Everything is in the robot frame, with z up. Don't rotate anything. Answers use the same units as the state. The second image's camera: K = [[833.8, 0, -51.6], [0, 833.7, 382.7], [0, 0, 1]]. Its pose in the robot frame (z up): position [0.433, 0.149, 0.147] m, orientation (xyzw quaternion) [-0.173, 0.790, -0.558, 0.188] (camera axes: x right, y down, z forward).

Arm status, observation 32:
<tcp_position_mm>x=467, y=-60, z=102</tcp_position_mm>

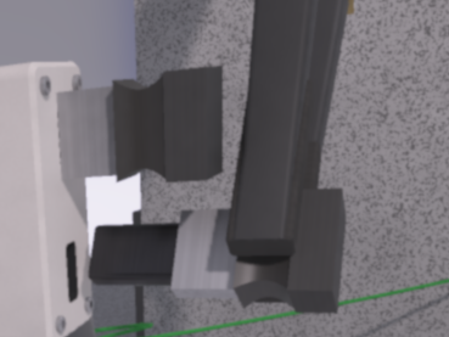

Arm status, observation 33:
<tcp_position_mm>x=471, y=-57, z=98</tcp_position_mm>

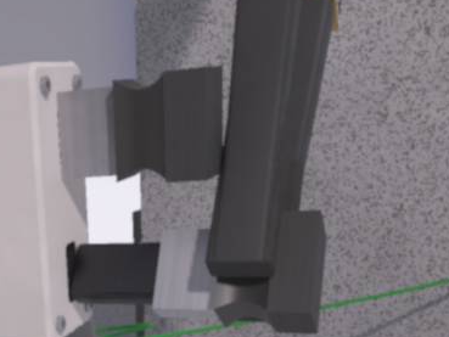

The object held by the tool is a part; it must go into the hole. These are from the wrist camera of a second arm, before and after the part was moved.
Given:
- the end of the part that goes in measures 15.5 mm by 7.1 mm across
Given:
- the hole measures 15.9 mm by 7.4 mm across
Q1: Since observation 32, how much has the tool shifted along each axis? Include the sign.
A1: x=4, y=3, z=-4
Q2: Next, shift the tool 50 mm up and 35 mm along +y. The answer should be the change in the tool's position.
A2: x=0, y=35, z=50
